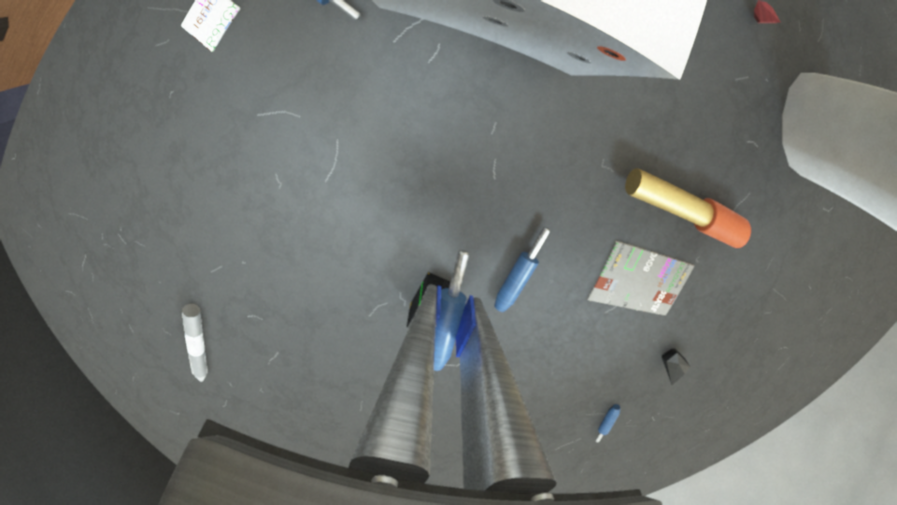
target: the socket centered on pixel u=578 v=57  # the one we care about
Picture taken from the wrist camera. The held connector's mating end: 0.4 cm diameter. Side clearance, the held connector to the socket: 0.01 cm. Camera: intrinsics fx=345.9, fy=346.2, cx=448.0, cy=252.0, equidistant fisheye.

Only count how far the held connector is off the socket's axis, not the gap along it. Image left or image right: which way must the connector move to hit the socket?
Image right

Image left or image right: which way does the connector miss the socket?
Image left

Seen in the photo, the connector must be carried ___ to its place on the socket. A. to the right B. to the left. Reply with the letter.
A

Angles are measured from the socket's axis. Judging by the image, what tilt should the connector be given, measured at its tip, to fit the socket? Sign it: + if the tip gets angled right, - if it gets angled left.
8°

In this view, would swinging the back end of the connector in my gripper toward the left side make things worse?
No

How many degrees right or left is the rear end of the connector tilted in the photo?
8° right.

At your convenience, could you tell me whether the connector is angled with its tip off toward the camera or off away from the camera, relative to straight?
Away
